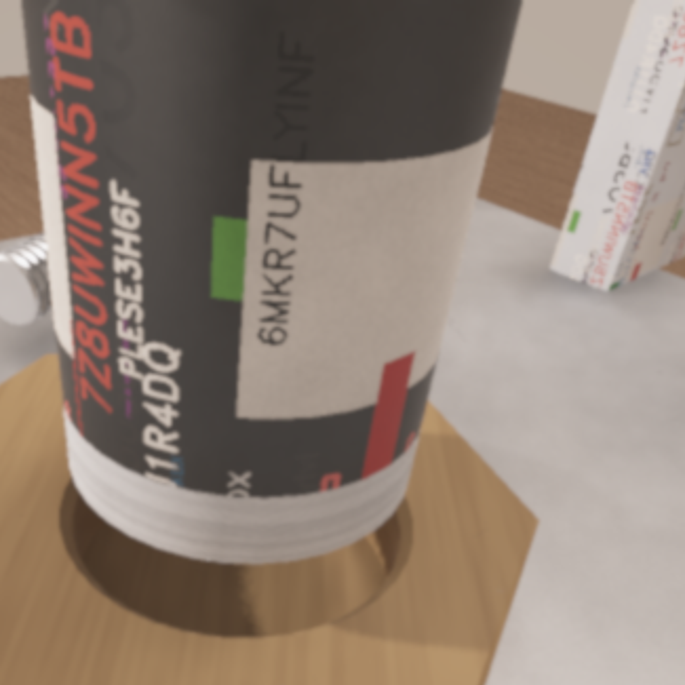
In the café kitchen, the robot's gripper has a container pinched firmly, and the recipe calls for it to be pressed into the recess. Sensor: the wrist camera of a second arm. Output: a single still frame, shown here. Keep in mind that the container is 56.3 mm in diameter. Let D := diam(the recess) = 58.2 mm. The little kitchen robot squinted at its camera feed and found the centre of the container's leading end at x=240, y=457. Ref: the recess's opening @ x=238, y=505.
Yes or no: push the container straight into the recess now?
Yes. It's lined up and straight, so slide it straight in.

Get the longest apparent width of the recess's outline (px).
331

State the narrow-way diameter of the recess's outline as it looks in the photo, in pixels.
211

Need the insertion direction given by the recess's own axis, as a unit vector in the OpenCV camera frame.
[-0.06, 0.77, 0.63]

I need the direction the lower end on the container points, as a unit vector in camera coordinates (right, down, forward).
[-0.07, 0.77, 0.63]

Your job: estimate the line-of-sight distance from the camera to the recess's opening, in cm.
13.9 cm

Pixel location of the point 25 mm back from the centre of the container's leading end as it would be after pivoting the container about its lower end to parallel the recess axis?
x=249, y=321

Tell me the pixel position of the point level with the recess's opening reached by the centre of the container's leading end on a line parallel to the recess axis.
x=237, y=504
